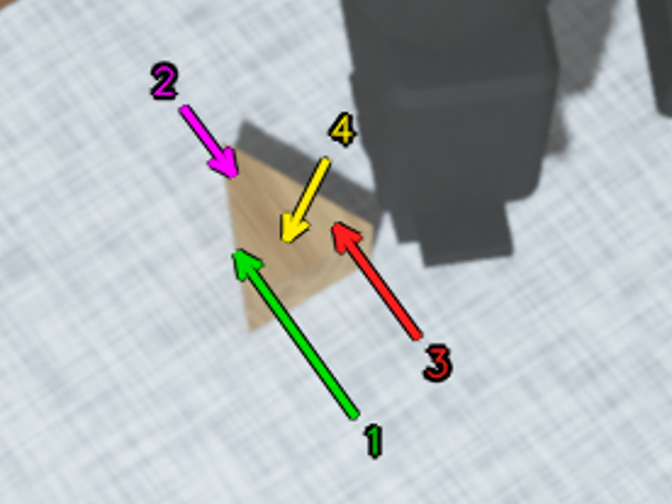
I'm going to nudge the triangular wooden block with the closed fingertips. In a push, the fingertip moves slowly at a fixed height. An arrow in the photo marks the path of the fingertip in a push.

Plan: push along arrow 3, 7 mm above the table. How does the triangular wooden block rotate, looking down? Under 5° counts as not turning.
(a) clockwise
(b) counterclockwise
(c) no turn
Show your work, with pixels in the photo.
The push goes from (416, 336) to (337, 228).
In the photo, it goes mostly up.
The center of mass is at (280, 240). Projected to the push's height, it's at (280, 247).
The push's line passes right of the center of mass.
Pushing up, right of the center of mass, turns it counterclockwise.
Answer: b
